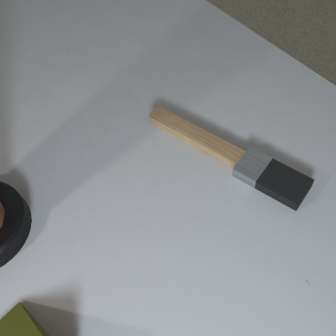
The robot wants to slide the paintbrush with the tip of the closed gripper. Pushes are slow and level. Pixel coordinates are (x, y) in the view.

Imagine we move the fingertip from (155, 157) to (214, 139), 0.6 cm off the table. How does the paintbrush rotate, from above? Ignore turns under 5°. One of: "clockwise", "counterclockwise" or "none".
clockwise
